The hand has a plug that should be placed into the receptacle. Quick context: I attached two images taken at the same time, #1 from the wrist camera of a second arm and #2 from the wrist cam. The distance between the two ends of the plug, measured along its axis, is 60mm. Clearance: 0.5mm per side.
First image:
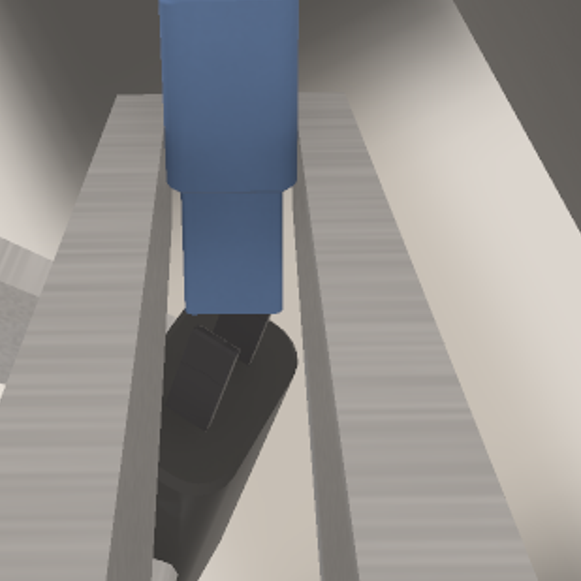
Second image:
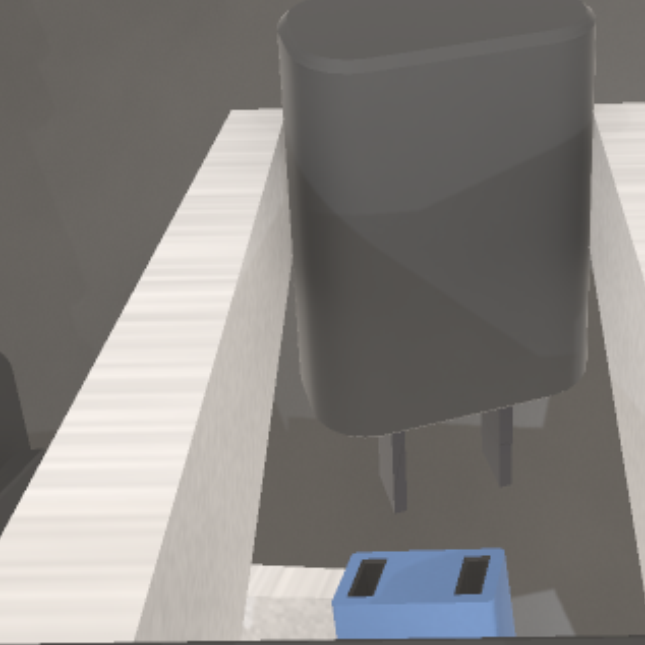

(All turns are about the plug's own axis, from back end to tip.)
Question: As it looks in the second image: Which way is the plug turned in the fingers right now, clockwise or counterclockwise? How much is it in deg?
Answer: Counterclockwise, 17.5°

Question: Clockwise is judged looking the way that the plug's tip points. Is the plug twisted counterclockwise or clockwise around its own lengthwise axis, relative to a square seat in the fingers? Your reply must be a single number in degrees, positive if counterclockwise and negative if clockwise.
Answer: 17.5

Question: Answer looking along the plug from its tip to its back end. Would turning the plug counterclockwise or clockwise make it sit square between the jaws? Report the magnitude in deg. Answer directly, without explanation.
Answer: Counterclockwise, 17.5°

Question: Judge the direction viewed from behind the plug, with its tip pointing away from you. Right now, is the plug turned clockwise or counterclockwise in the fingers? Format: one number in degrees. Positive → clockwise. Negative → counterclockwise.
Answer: -17.5
